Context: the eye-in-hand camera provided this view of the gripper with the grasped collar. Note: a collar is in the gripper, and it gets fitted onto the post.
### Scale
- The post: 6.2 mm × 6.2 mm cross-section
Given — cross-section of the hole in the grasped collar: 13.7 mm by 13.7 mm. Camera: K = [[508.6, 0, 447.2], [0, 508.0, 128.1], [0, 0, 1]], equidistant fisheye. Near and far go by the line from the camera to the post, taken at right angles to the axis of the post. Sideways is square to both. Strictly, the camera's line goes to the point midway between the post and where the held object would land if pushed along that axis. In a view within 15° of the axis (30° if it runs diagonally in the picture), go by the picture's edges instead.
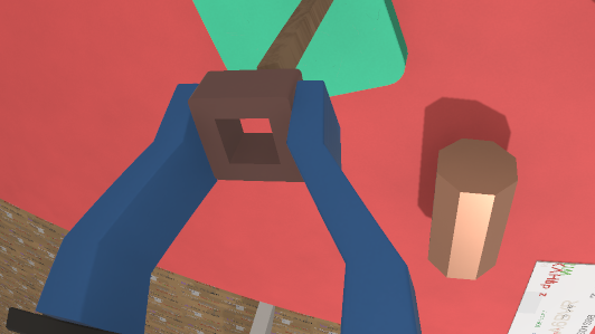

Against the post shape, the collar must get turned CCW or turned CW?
CCW
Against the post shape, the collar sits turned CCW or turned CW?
CW
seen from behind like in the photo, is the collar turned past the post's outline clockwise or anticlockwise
clockwise
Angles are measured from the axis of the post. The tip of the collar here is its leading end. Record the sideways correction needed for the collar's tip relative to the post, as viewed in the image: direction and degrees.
Right, 2°
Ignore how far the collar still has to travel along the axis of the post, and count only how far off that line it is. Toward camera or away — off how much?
9.8 mm away from the camera.
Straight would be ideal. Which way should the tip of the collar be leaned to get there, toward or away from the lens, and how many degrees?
Toward the lens, 2°
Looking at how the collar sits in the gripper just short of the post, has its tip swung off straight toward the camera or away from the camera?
Its tip has swung 2° away from the camera.
